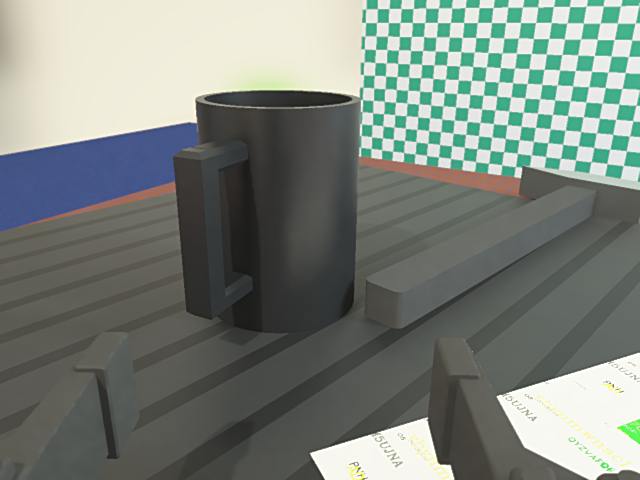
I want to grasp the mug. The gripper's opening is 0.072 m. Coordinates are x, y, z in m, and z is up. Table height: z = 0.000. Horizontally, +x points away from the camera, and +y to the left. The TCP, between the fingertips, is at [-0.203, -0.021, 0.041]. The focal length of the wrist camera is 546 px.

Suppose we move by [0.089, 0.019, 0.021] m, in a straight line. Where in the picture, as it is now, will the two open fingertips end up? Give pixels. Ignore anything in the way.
[153, 193] and [342, 196]

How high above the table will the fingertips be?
0.062 m

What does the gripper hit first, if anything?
Nothing

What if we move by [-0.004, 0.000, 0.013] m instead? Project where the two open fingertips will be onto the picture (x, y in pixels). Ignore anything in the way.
[122, 338] and [439, 343]

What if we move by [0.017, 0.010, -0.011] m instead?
[122, 372] and [378, 377]

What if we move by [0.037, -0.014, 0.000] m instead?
[217, 305] and [451, 308]

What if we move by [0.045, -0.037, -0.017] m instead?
[294, 340] and [512, 344]

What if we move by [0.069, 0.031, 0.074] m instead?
[80, 47] and [309, 49]

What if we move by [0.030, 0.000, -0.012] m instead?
[170, 351] and [408, 355]
